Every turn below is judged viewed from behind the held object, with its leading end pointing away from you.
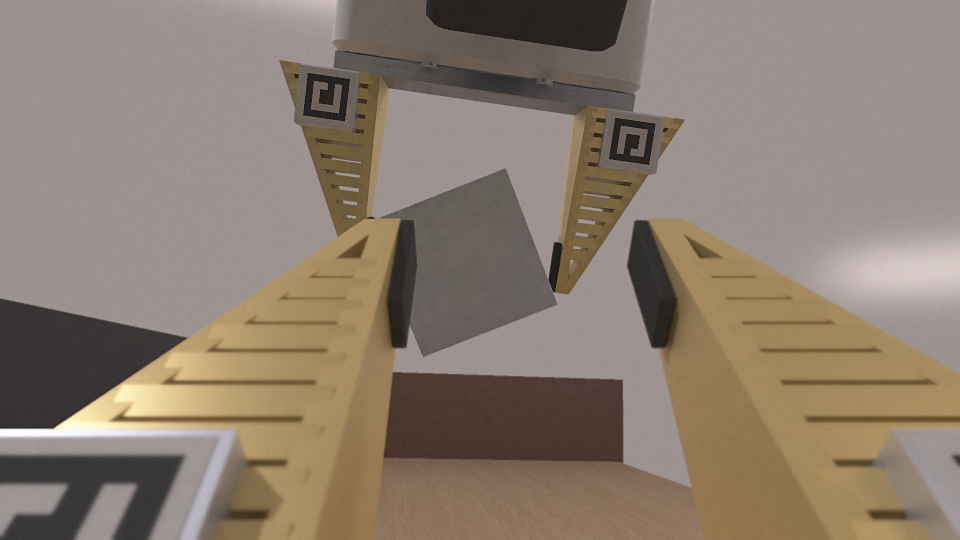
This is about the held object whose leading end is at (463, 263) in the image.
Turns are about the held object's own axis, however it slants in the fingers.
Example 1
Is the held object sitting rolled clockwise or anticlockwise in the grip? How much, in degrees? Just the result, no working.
29° clockwise
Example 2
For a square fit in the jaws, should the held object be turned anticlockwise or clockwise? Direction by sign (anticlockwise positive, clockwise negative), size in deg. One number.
29
